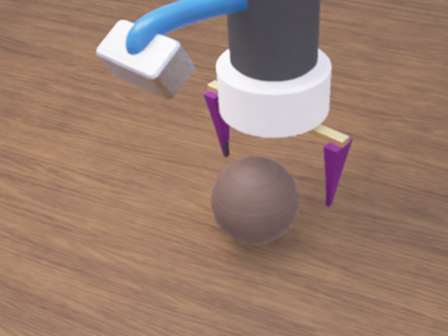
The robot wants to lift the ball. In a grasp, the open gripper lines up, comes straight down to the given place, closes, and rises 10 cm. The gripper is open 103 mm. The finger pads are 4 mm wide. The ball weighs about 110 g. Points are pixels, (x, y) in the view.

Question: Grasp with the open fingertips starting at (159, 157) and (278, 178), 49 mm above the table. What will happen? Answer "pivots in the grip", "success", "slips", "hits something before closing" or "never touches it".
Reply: hits something before closing
